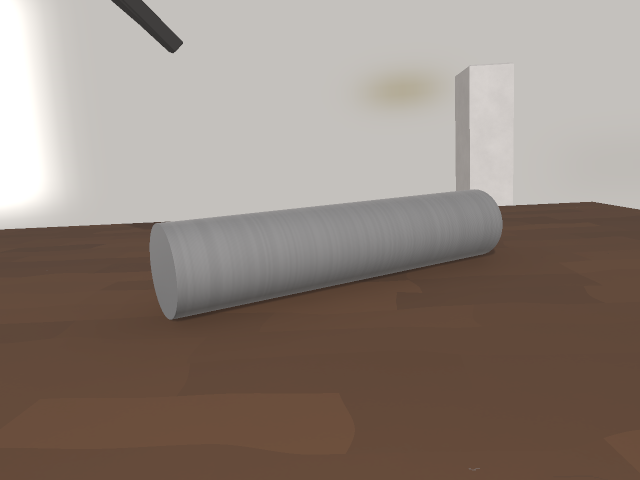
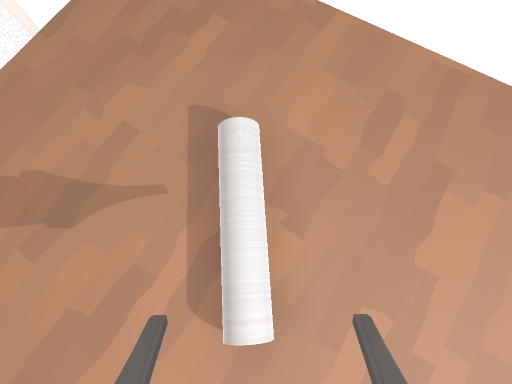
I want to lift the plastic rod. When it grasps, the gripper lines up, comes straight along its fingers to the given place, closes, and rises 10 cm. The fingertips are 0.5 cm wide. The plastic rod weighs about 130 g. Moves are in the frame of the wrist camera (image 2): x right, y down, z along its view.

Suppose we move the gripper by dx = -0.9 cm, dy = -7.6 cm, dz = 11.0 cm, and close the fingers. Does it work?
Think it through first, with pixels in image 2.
Open fingertips: (195, 166) and (297, 165)
Their height above the table: 1.8 cm
Way in: clear.
The fingers overlap it by 2.5 cm from their tips.
Width at the pads: 3.3 cm
Once gripped, the pads press on it head-on.
Weight: about 130 g
Center of mass: (243, 223)
The pads can hold that.
Answer: Yes
